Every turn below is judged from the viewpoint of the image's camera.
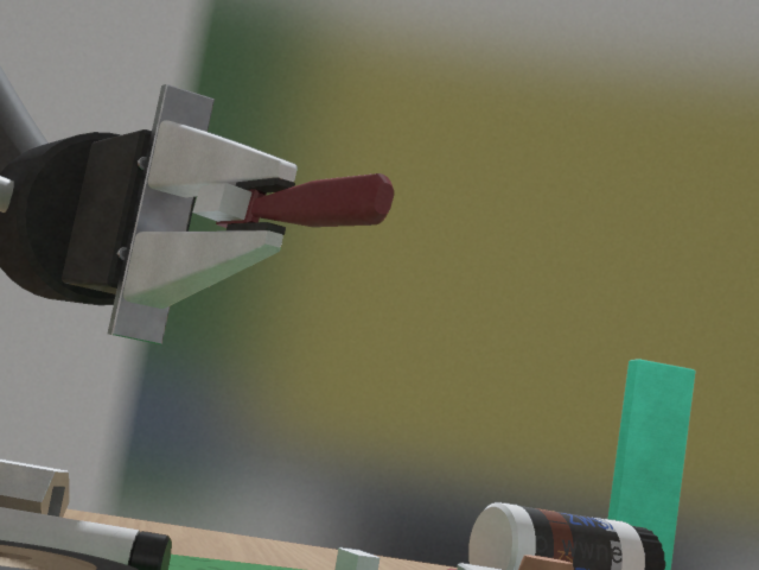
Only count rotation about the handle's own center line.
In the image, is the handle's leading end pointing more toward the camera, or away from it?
toward
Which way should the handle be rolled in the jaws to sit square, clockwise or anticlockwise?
anticlockwise
